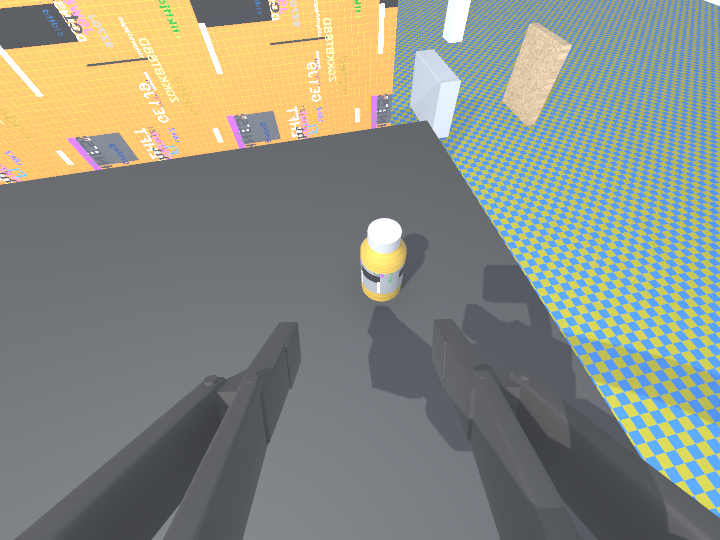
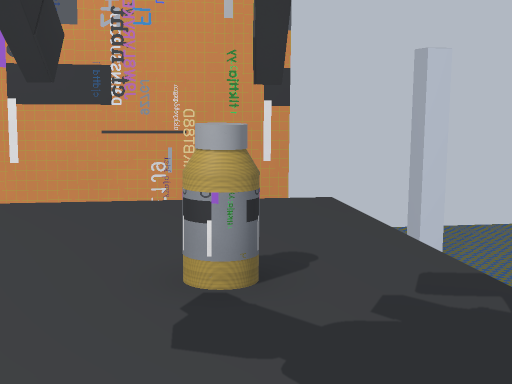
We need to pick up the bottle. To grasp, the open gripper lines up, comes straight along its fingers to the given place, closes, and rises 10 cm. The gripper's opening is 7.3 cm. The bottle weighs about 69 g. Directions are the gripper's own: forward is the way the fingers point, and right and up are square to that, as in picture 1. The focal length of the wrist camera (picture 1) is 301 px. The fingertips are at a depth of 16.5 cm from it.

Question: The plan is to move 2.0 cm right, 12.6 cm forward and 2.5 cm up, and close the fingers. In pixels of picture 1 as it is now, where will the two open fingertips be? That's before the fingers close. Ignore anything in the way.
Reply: (345, 248) and (424, 247)

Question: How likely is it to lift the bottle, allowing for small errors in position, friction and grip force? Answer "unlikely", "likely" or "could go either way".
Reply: likely

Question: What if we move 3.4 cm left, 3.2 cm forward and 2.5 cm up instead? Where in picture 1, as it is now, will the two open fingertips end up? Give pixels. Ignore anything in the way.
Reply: (253, 281) and (369, 278)

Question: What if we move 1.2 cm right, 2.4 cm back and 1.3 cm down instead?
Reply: (316, 389) and (466, 387)

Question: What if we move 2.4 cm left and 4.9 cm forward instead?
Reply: (279, 307) and (382, 305)

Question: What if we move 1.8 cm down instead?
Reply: (302, 370) and (431, 368)

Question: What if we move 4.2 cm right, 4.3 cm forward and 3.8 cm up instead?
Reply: (372, 254) and (484, 251)

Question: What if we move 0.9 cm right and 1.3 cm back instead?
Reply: (312, 354) and (456, 352)

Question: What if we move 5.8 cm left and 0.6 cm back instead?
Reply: (190, 349) and (326, 346)

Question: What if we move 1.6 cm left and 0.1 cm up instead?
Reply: (269, 340) and (402, 338)
